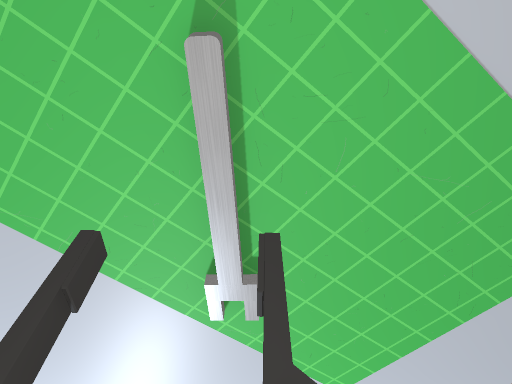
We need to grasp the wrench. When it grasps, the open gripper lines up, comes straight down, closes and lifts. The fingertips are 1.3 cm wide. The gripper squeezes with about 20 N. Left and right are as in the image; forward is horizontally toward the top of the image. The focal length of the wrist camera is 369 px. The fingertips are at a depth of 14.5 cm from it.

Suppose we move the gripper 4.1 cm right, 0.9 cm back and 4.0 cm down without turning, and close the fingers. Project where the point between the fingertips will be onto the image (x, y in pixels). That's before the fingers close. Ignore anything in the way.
[281, 204]

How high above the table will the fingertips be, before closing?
0.4 cm

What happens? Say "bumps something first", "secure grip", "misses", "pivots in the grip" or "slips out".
bumps something first
